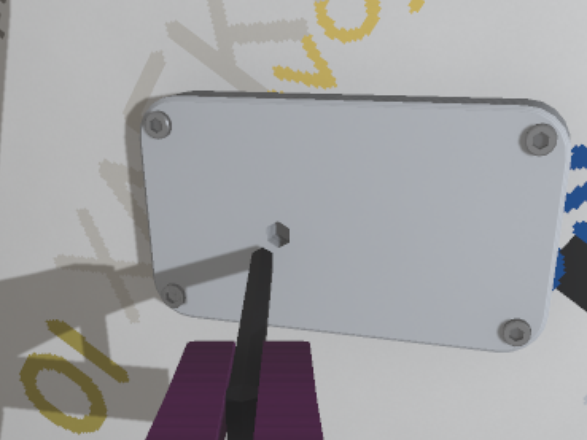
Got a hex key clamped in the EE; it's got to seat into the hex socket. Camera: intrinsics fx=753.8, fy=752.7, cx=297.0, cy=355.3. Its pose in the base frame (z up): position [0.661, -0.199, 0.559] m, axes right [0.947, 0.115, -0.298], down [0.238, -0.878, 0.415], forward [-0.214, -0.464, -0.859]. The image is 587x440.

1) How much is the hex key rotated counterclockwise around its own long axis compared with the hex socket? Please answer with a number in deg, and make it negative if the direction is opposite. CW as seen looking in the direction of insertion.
-1

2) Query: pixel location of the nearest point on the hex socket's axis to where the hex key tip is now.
(274, 237)

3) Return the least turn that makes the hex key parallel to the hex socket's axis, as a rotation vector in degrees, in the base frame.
[2, -17, 0]

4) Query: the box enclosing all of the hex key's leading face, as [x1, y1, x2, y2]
[252, 247, 273, 269]

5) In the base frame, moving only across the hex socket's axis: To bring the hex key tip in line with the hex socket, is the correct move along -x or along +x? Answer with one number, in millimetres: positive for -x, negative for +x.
-2.1

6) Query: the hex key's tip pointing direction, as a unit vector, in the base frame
[-0.30, -0.04, -0.95]

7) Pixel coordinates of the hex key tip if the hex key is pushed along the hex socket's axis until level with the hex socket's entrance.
(266, 255)

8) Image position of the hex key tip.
(262, 258)

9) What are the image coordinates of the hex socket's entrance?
(278, 234)

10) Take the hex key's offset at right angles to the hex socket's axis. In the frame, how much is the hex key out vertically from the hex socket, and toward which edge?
4.7 mm, toward the bottom edge

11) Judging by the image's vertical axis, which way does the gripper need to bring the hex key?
Up

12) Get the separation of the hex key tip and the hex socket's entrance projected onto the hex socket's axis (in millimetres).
2.1 mm

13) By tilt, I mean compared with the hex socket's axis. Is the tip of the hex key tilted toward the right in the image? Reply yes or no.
no

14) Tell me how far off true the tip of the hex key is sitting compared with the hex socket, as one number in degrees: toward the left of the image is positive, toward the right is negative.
17°

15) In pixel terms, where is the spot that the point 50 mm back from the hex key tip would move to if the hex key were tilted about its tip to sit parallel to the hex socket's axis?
(150, 359)

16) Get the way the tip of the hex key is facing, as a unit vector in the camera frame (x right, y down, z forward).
[0.00, -0.43, 0.90]

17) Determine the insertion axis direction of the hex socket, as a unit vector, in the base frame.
[0.00, 0.00, -1.00]
